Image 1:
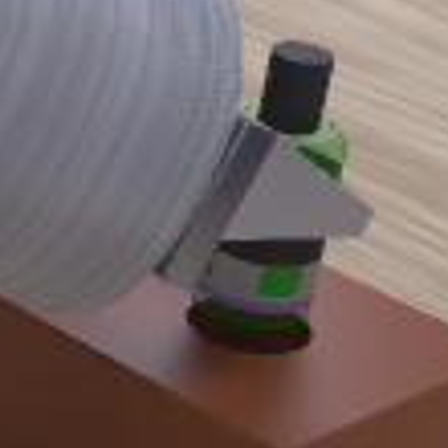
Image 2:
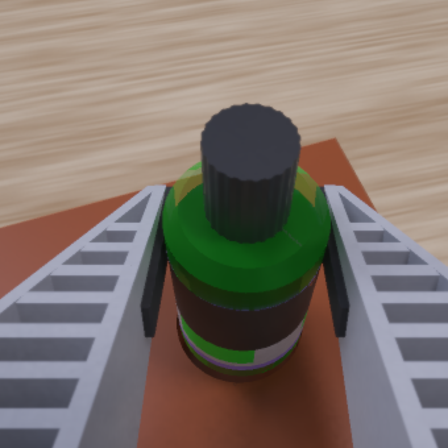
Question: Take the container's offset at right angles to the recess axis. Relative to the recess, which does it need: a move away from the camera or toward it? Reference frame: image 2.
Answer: away
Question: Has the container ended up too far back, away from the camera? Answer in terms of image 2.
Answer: No
